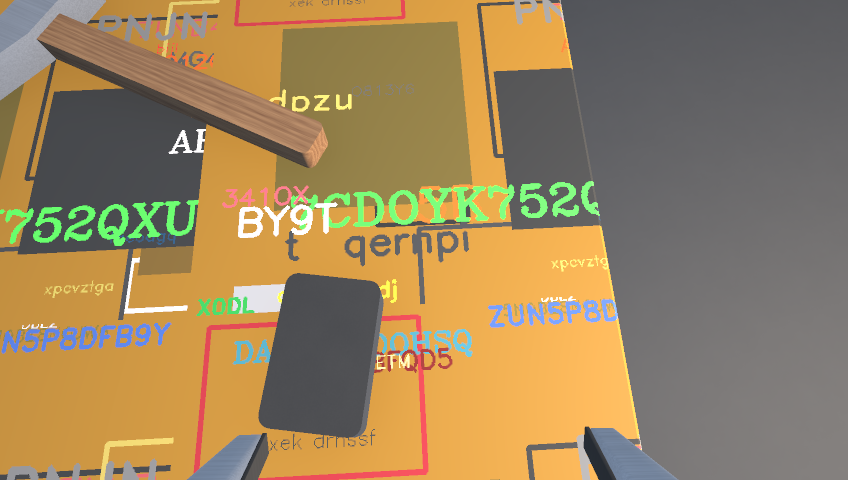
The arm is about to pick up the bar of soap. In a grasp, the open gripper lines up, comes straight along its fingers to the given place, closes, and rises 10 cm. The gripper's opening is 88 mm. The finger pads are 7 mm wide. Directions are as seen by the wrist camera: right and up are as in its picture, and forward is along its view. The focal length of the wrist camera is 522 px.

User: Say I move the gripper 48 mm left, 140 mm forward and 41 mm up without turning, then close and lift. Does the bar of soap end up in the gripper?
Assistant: No
